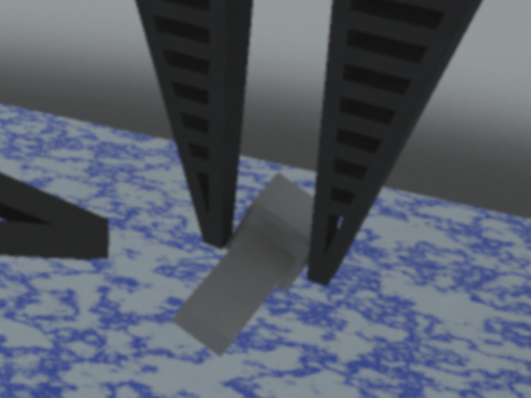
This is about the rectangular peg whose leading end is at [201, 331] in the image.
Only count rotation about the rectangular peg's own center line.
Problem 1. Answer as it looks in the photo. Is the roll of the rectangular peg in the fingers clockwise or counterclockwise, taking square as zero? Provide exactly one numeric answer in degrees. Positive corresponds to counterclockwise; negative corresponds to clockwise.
-22
